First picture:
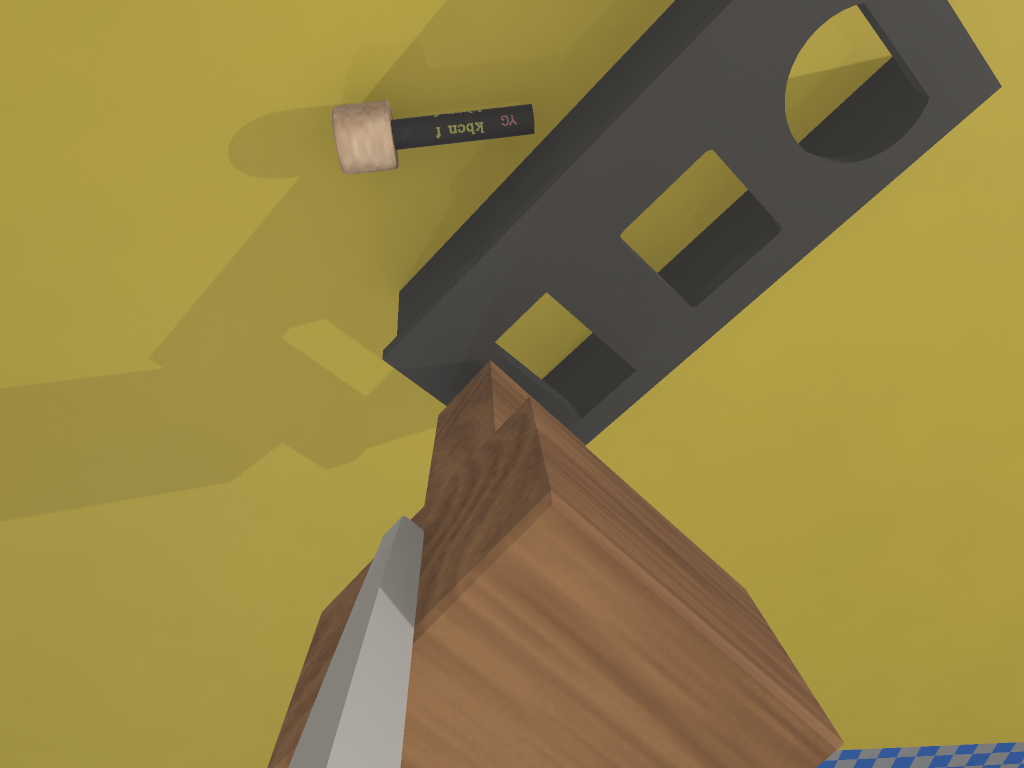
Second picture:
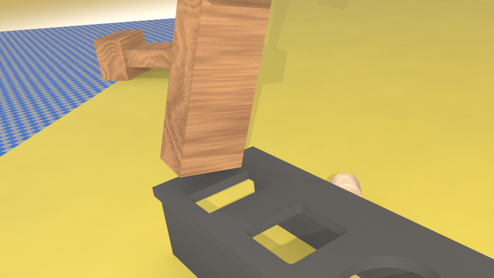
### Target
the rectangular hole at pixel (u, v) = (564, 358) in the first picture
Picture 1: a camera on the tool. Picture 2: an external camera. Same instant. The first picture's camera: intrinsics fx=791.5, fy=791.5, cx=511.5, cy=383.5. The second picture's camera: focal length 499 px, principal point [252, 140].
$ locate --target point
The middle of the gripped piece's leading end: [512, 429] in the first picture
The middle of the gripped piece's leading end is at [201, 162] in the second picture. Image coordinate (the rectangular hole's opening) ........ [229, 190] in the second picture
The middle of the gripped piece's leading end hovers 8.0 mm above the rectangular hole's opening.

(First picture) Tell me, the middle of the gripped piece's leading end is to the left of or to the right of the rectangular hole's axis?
left

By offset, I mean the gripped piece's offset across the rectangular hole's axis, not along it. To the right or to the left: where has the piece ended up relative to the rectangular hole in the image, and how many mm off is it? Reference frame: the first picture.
To the left, 19.6 mm

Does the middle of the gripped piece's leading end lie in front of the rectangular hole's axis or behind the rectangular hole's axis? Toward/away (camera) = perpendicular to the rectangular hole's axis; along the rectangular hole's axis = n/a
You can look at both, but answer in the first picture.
behind

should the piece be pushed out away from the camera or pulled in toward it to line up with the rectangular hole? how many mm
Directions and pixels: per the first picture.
pulled in toward the camera, 14.5 mm

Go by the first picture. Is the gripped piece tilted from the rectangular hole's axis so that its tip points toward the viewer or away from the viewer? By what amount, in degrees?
away, 17°

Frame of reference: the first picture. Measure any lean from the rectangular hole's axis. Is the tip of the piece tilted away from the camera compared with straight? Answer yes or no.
yes

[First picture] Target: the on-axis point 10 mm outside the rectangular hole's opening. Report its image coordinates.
[570, 376]

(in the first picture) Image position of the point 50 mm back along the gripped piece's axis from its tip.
[521, 498]

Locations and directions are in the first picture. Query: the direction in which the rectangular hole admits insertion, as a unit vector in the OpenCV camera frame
[-0.10, -0.52, 0.85]

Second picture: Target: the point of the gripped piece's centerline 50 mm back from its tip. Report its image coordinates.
[214, 73]

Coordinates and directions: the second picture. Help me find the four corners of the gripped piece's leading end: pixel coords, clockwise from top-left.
[160, 158], [219, 149], [241, 167], [179, 177]

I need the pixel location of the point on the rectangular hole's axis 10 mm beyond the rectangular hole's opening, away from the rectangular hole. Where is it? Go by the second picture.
[227, 172]

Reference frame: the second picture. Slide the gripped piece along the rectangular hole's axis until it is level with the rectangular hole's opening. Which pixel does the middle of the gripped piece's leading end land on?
[203, 175]

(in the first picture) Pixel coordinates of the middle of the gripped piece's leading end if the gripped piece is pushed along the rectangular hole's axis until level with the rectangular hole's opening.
[509, 414]
